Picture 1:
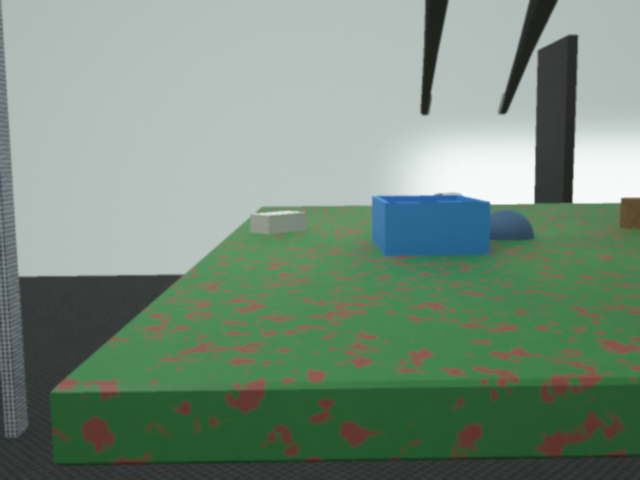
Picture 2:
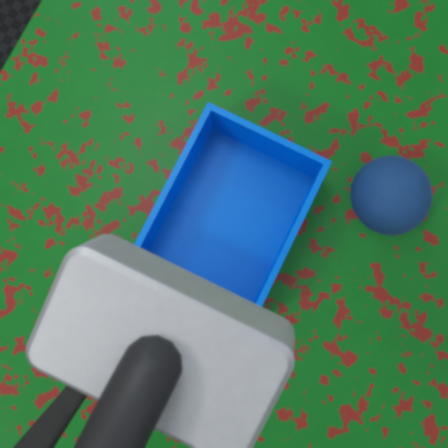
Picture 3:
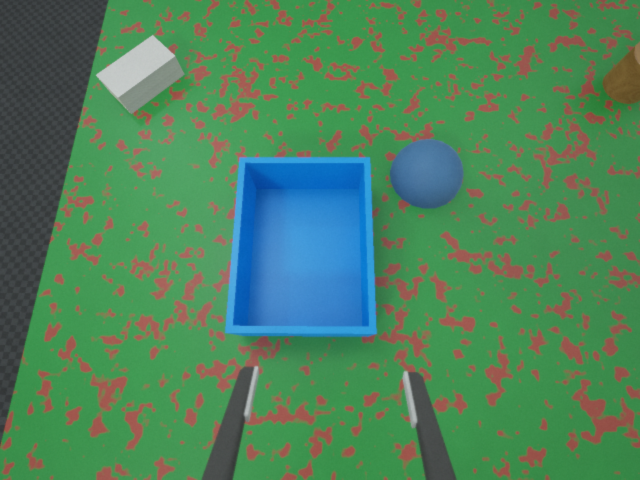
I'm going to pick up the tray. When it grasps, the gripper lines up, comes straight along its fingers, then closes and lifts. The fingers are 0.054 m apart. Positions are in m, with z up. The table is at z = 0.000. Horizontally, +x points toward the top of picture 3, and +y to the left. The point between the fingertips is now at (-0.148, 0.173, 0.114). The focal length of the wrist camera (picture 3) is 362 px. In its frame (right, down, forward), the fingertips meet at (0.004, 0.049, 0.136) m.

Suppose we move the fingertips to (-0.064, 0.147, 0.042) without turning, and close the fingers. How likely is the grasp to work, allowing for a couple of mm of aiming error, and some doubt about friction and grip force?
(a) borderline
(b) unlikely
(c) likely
a

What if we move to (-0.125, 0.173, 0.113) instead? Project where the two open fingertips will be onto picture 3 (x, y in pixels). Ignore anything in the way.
(262, 307) and (398, 311)

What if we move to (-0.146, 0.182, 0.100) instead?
(242, 363) and (372, 367)
